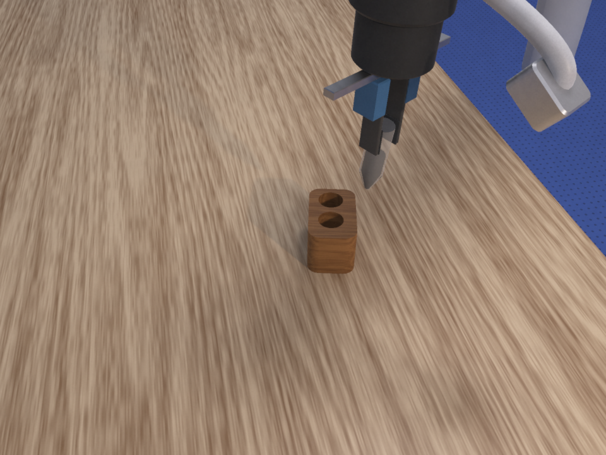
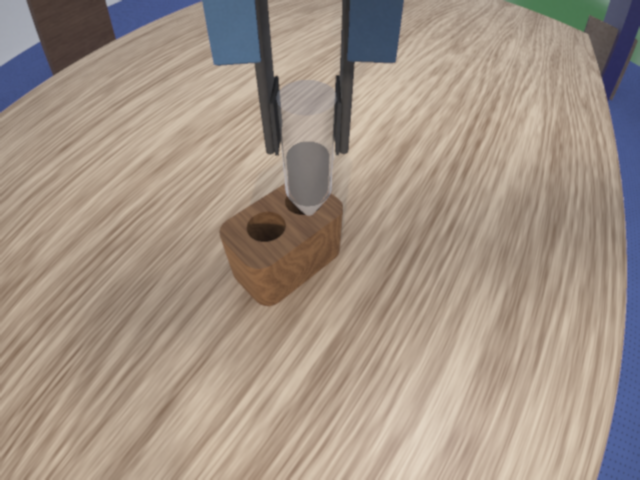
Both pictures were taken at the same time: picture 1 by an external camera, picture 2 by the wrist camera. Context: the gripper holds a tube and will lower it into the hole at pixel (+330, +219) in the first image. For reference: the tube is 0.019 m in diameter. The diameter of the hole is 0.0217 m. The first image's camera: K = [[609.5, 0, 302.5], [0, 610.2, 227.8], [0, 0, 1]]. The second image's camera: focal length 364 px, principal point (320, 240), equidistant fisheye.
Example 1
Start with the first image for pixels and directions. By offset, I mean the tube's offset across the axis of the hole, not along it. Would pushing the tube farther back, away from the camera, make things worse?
Yes

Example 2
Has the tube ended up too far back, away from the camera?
Yes

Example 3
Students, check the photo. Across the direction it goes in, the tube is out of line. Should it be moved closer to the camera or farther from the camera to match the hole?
Closer

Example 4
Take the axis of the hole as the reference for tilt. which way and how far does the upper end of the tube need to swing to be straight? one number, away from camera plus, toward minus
+4.6°

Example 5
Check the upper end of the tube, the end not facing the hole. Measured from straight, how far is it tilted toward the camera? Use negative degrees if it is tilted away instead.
4.6°

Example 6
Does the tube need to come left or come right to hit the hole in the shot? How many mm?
Left, 28 mm

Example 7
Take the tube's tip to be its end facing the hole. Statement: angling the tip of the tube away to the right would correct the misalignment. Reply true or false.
true

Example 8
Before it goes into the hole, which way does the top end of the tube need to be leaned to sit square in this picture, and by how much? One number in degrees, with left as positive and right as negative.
6.2°
